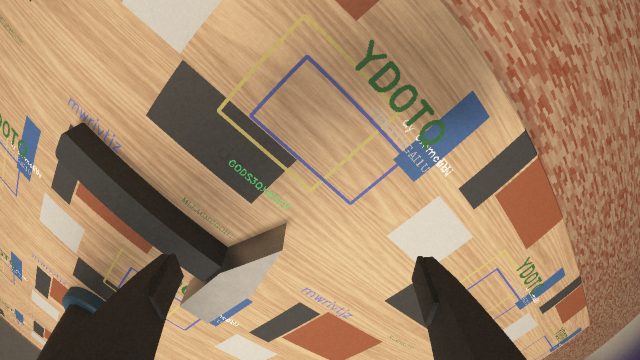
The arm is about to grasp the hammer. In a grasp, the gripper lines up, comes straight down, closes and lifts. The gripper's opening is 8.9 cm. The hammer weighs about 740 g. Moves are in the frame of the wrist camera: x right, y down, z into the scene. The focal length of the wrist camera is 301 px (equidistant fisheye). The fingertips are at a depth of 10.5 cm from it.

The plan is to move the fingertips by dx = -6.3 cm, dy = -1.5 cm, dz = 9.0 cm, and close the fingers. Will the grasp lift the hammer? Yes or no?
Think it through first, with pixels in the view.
Open fingertips: (157, 204) and (277, 206)
Their height above the table: 1.3 cm
Way in: a finger hits the hammer at (153, 218).
Answer: No

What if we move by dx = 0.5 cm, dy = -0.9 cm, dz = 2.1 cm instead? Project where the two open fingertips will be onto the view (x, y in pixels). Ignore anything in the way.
(207, 234) and (410, 234)

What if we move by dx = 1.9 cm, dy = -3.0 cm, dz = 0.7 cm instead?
(229, 186) and (455, 185)

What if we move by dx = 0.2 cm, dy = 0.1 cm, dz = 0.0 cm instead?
(184, 266) and (418, 268)
